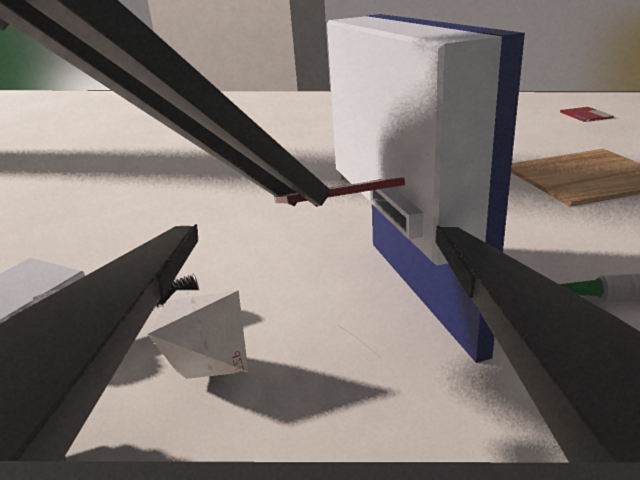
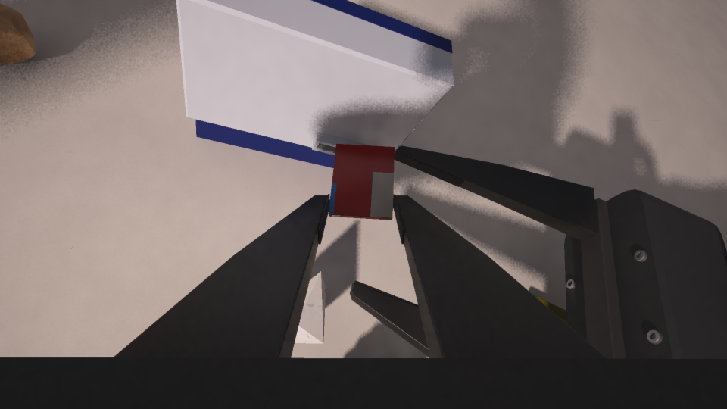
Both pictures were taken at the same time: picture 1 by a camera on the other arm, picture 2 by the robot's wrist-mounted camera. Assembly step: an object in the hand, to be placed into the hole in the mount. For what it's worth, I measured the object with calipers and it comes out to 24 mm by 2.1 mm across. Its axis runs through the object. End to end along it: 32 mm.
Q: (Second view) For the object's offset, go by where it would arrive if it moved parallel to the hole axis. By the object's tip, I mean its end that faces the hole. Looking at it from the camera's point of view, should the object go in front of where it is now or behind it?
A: behind
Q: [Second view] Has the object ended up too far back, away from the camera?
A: No
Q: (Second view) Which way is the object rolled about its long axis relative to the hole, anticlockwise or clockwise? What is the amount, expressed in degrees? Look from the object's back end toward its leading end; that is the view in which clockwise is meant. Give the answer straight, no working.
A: 21° anticlockwise
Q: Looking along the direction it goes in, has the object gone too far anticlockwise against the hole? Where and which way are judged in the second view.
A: Yes
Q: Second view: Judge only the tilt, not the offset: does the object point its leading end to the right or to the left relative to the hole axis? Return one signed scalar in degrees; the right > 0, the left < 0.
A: 1
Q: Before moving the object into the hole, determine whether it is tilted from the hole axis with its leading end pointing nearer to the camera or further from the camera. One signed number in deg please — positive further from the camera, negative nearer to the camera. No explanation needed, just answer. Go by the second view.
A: 1
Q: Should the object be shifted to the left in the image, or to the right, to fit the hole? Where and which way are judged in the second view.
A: It should be shifted to the left.
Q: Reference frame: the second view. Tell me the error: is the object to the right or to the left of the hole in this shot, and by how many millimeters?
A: To the right, 7.5 millimeters
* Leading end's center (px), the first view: (389, 182)
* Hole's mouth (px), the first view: (387, 208)
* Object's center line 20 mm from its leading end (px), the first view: (322, 193)
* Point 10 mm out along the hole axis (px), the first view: (357, 214)
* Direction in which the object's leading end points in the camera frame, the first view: [0.96, -0.17, 0.21]
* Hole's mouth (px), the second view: (347, 153)
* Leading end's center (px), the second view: (365, 146)
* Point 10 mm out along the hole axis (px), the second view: (345, 173)
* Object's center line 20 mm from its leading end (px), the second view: (362, 189)
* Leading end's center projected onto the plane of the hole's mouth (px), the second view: (365, 143)
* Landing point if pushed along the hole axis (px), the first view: (393, 181)
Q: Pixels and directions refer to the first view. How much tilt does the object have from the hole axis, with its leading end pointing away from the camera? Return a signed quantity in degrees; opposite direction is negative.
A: -1
